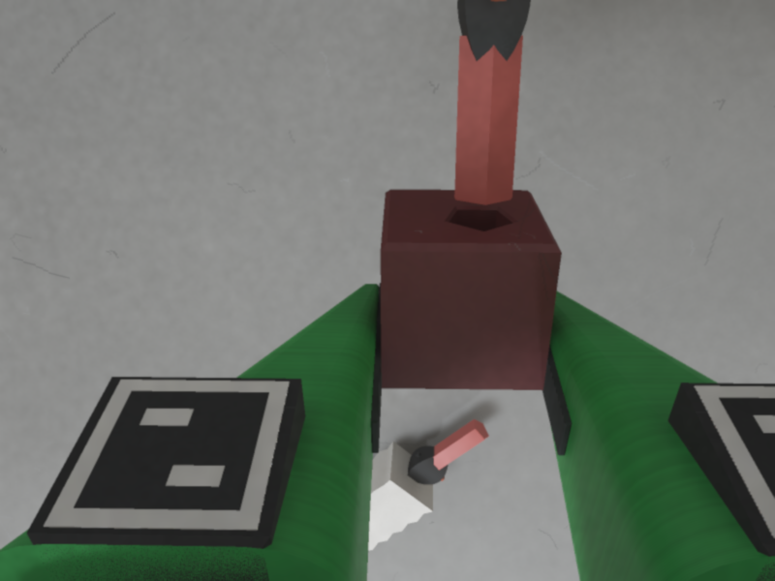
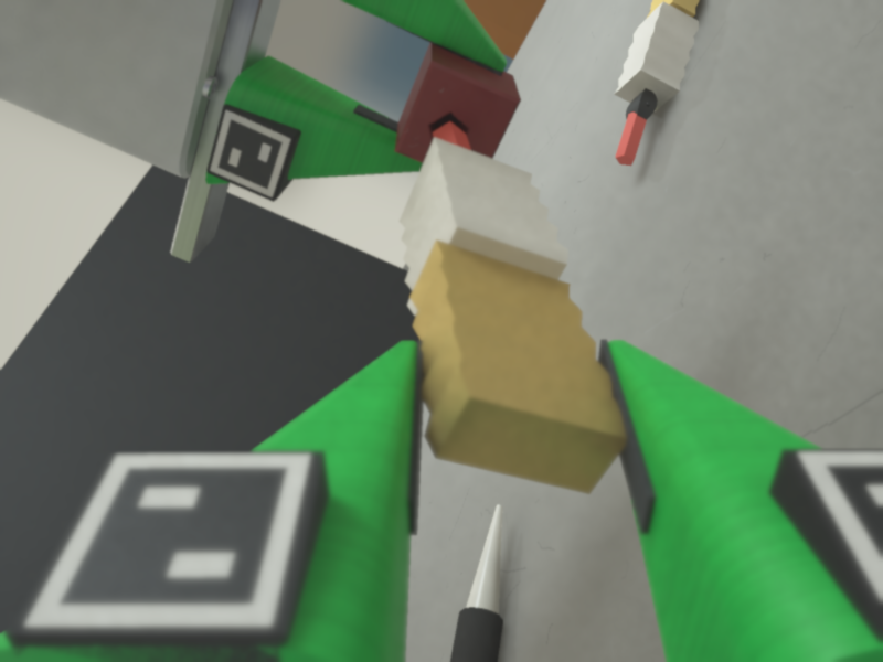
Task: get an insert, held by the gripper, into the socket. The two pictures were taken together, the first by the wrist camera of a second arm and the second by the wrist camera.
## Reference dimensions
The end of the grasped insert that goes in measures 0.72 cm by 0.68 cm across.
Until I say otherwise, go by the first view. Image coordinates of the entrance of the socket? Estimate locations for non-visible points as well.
(480, 216)

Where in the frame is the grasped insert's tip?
(482, 197)

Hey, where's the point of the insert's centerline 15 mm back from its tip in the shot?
(488, 71)

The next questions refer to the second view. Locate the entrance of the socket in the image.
(448, 133)

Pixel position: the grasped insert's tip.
(448, 138)

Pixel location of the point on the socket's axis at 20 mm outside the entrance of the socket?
(450, 168)

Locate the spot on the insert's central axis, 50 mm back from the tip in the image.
(480, 253)

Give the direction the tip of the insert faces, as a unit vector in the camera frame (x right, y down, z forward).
[-0.10, -0.58, 0.81]

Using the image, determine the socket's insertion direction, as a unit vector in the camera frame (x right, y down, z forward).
[-0.01, -0.56, 0.83]

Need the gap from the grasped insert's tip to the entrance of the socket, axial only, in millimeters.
2.6 mm

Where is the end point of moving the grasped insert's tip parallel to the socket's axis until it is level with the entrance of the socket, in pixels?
(448, 134)

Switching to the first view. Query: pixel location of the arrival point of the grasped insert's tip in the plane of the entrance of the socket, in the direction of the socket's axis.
(480, 216)

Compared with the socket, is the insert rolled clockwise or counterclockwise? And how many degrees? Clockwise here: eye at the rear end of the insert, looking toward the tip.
0°

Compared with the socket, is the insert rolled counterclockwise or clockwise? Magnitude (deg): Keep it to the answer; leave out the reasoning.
0°

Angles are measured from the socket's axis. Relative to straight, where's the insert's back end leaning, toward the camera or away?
It's leaning away from the camera.

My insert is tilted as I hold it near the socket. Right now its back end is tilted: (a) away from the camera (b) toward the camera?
a

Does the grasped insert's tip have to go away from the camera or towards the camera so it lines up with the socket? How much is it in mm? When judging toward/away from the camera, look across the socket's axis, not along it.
0.0 mm

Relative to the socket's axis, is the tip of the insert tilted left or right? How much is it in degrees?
right, 1°

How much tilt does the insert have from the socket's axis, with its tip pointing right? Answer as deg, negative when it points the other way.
1

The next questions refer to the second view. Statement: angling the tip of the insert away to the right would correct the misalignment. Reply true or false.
true

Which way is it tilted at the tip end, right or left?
left
